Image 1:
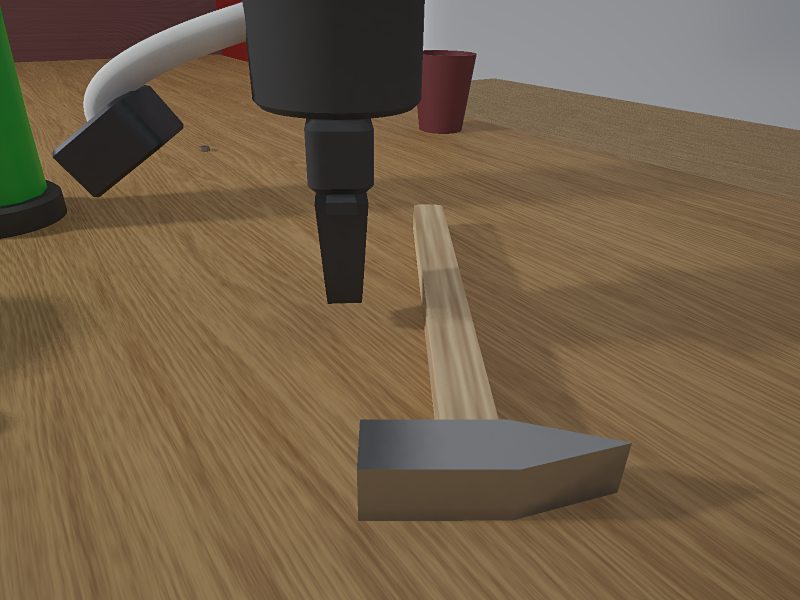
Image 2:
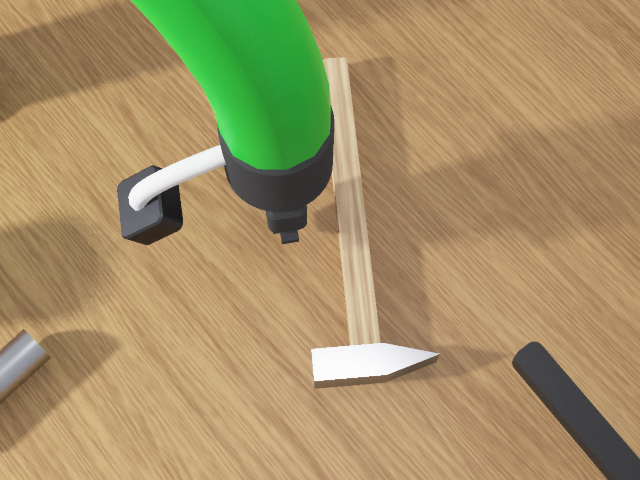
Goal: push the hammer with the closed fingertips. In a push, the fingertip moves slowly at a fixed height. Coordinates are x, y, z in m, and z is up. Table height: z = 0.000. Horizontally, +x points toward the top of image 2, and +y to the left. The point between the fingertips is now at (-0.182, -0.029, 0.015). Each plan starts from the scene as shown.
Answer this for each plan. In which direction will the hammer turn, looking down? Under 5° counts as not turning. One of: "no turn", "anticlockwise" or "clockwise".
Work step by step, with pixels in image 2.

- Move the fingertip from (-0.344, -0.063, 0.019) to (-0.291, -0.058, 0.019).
Center of mass: (361, 338)
Path: (327, 426) to (320, 354)
Looking along the push, its line passes 0.031 m left of the center of mass.
Pushing on the left turns it clockwise.
Answer: clockwise

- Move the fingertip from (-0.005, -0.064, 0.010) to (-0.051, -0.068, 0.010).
Center of mass: (361, 338)
Path: (327, 32) to (332, 78)
The line of the push goes through the center of mass.
That leaves almost no lever to turn it.
Answer: no turn

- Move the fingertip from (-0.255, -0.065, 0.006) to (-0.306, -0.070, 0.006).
Center of mass: (361, 338)
Path: (329, 314) to (336, 379)
Looking along the push, its line passes 0.021 m right of the center of mass.
Pushing on the right turns it counterclockwise.
Answer: anticlockwise

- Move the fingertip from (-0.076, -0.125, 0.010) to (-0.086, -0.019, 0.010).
Center of mass: (361, 338)
Path: (401, 105) to (273, 115)
Looking along the push, its line passes 0.196 m right of the center of mass.
Pushing on the right turns it counterclockwise.
Answer: anticlockwise

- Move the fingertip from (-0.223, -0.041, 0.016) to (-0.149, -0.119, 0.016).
Center of mass: (361, 338)
Path: (298, 269) to (397, 182)
Looking along the push, its line passes 0.071 m left of the center of mass.
Pushing on the left turns it clockwise.
Answer: clockwise

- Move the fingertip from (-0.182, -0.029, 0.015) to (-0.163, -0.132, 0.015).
Center of mass: (361, 338)
Path: (282, 220) to (414, 199)
Looking along the push, its line passes 0.103 m left of the center of mass.
Pushing on the left turns it clockwise.
Answer: clockwise

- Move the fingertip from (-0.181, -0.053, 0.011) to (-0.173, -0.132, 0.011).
Center of mass: (361, 338)
Path: (314, 221) to (414, 212)
Looking along the push, its line passes 0.098 m left of the center of mass.
Pushing on the left turns it clockwise.
Answer: clockwise

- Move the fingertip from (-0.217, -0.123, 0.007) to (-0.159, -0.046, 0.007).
Center of mass: (361, 338)
Path: (404, 266) to (305, 197)
Looking along the push, its line passes 0.068 m right of the center of mass.
Pushing on the right turns it counterclockwise.
Answer: anticlockwise
